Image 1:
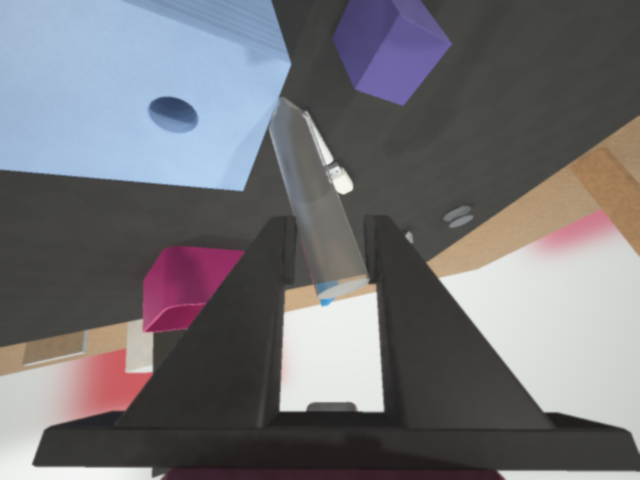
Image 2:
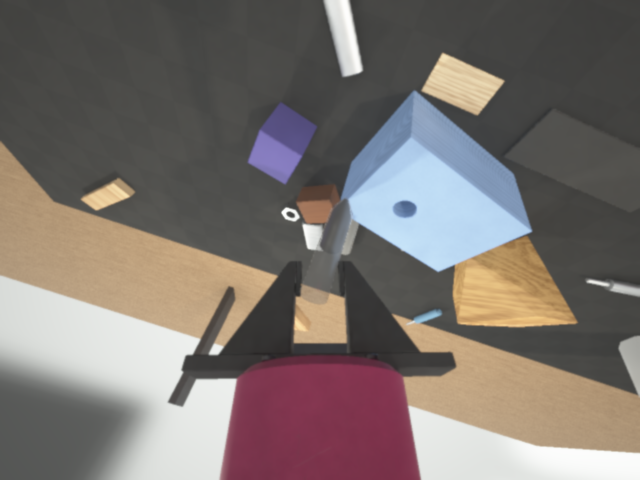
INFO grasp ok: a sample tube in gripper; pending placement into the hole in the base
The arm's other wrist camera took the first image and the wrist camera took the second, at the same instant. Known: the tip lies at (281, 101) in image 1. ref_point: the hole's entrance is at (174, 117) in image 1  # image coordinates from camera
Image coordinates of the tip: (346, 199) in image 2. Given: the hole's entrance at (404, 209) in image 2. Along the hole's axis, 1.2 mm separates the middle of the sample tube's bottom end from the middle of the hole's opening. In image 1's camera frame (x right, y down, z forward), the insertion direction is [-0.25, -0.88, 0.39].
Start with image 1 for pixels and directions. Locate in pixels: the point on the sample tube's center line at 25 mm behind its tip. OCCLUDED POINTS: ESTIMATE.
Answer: (299, 155)
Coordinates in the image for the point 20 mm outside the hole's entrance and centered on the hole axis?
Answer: (176, 163)
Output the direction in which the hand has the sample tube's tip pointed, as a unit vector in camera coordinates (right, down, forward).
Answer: [-0.29, -0.87, 0.39]
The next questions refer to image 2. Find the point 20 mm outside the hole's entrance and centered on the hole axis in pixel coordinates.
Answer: (402, 234)
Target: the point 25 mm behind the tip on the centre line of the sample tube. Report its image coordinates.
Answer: (336, 228)
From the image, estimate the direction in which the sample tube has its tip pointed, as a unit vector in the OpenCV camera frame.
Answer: [0.27, -0.75, 0.60]
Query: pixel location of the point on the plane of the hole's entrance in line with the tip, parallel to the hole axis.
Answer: (346, 198)
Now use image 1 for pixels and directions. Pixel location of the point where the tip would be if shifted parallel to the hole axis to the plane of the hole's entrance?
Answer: (281, 99)
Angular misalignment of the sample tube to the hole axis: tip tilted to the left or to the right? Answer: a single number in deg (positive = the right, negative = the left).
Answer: -2.3
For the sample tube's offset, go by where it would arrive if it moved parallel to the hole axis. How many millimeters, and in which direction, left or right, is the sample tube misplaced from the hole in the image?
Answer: 35.8 mm, right
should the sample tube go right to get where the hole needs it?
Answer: no
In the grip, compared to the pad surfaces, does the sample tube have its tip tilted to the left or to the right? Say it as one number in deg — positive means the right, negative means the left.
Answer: -16.7
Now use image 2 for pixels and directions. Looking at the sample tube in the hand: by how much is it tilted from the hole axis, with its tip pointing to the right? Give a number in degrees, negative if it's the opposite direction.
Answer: 2.4
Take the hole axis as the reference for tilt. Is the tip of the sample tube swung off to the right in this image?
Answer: Yes.
